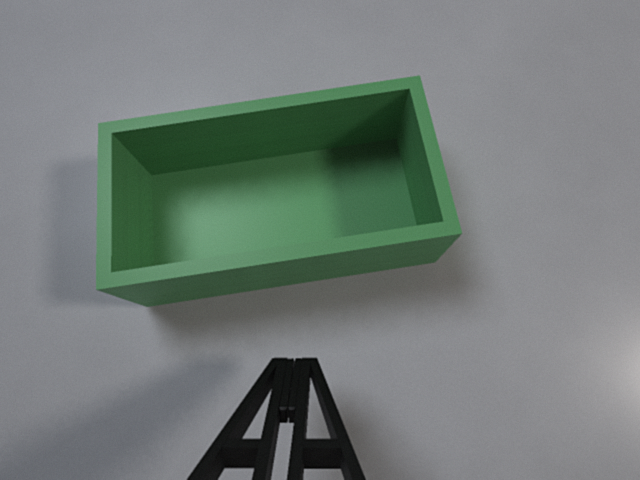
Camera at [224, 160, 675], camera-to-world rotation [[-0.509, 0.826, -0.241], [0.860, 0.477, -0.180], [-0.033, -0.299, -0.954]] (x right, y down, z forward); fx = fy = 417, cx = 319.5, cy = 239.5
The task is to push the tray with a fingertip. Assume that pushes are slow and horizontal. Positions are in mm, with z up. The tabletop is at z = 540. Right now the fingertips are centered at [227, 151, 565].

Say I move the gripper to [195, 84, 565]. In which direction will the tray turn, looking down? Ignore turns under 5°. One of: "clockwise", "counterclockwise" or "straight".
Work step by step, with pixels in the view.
The push goes from [294, 364] to [162, 149].
In the view, it goes mostly up.
The center of mass is at [278, 201]. Projected to the push's height, it's at [272, 183].
The push's line passes left of the center of mass.
Pushing up, left of the center of mass, turns it clockwise.
Answer: clockwise

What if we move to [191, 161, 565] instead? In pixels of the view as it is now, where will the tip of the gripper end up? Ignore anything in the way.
[397, 262]
